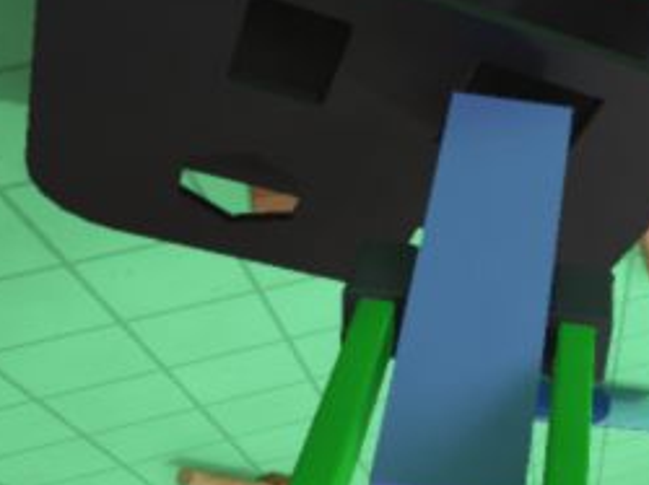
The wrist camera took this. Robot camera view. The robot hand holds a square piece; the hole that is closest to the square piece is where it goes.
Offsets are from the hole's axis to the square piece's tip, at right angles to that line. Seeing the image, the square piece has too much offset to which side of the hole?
The left

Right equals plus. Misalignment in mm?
-1.0 mm

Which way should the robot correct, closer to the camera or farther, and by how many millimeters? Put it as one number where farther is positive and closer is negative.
+2.3 mm

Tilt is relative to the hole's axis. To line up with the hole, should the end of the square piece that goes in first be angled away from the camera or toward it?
toward

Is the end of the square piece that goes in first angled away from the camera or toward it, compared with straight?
away

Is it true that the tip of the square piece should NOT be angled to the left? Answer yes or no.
no

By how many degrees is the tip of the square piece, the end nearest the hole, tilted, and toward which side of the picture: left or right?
5° to the right

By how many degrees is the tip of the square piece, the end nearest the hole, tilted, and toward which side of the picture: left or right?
5° to the right

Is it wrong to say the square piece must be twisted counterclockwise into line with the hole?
Yes
